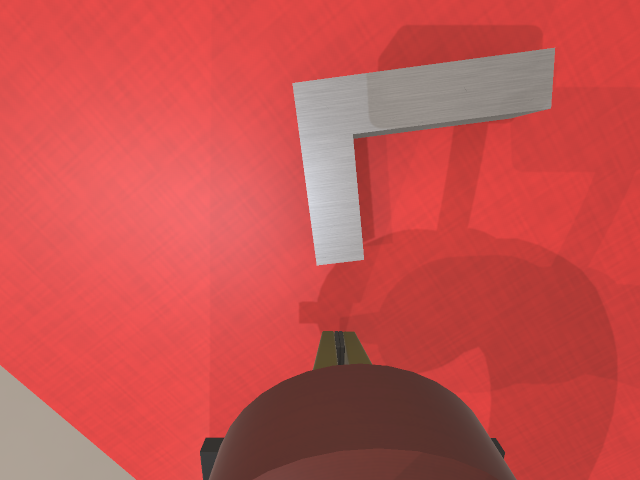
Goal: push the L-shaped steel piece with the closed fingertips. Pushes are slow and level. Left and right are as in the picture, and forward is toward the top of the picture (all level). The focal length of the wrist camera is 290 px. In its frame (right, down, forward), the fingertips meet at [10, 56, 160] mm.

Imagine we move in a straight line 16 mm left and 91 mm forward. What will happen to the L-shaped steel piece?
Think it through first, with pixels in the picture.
The push goes from [338, 342] to [307, 172].
In the picture, it goes mostly up.
The center of mass is at [383, 138].
The push's line passes left of the center of mass.
Pushing up, left of the center of mass, turns it clockwise.
Answer: It slides, and turns clockwise by about 25° (seen from above).
